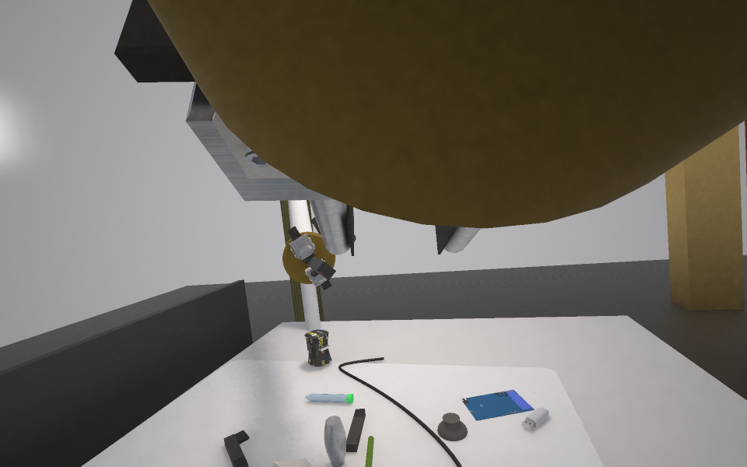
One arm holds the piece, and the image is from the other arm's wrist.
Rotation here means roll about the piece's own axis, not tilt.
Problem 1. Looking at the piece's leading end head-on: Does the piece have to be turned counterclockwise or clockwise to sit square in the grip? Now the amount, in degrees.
clockwise, 18 degrees

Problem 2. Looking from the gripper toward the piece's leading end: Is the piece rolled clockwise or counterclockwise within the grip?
clockwise
